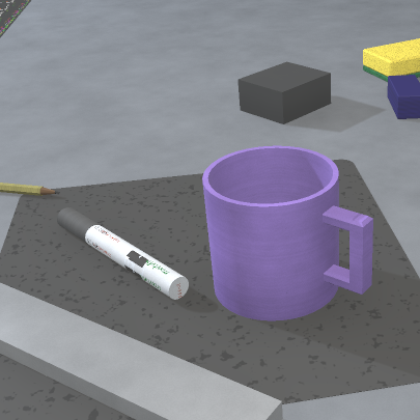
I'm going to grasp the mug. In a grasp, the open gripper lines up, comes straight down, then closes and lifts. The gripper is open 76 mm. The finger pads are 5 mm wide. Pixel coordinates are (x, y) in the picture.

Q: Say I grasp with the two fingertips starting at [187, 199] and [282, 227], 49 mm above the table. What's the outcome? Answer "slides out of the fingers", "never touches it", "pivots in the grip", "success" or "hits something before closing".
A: success
